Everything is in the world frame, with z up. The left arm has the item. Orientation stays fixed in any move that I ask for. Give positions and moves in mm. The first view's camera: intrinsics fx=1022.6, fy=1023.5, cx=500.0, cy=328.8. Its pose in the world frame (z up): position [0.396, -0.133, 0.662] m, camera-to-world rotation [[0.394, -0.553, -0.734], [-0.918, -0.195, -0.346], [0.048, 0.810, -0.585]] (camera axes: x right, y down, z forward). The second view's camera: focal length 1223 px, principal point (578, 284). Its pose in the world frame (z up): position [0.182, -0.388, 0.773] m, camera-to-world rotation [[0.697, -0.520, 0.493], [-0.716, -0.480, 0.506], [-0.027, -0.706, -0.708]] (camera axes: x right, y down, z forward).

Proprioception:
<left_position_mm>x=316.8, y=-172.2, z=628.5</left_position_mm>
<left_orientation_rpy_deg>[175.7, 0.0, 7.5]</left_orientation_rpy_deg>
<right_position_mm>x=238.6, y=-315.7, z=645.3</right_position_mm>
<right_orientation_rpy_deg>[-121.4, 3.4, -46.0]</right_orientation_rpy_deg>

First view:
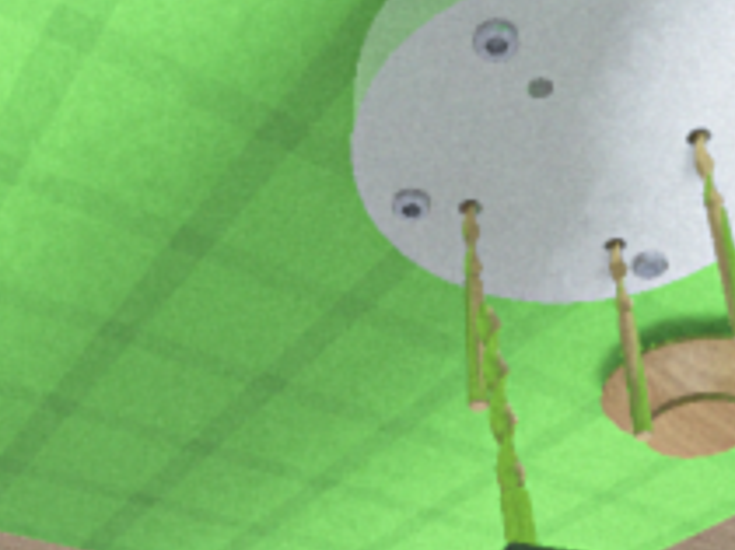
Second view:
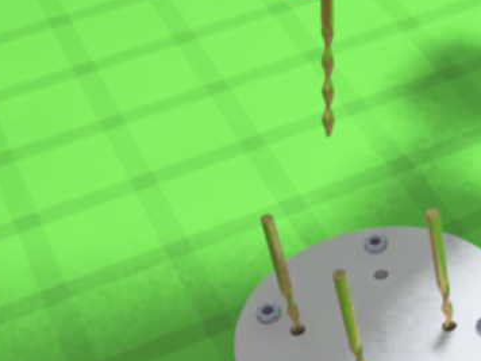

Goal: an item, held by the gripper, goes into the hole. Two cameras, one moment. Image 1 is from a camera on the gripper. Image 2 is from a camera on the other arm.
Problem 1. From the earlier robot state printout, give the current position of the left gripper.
x=316.8, y=-172.2, z=628.5
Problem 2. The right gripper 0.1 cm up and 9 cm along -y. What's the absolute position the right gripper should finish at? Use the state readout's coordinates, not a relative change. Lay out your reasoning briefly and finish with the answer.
Now at x=238.6, y=-315.7, z=645.3
Move by x=0.0, y=-90.0, z=1.0
x: 238.6 + 0.0 = 238.6
y: -315.7 - 90.0 = -405.7
z: 645.3 + 1.0 = 646.3
Final answer: x=238.6, y=-405.7, z=646.3
